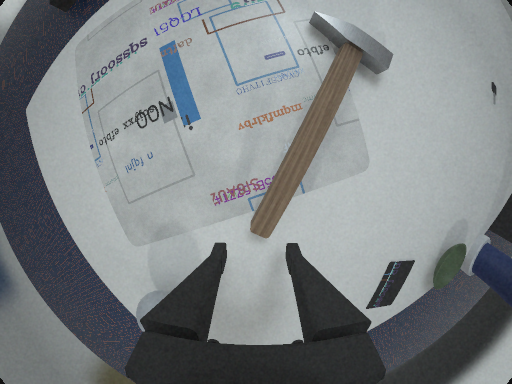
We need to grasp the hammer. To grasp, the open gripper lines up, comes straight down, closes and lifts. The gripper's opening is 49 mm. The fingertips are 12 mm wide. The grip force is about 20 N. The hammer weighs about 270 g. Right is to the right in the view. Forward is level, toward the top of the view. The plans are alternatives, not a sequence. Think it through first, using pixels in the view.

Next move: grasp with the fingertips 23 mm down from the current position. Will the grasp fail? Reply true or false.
Open fingertips: (230, 237) and (282, 237)
Their height above the table: 9 mm
Way in: clear.
The fingers overlap it by 7 mm from their tips.
They only catch its edge, so the first finger pushes it aside.
Answer: true

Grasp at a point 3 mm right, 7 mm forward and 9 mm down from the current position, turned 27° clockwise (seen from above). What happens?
Open fingertips: (233, 225) and (283, 248)
Their height above the table: 23 mm
Way in: clear.
Between the pads: nothing. They close 7 mm short of it.
Answer: The fingers miss it, and close on air.
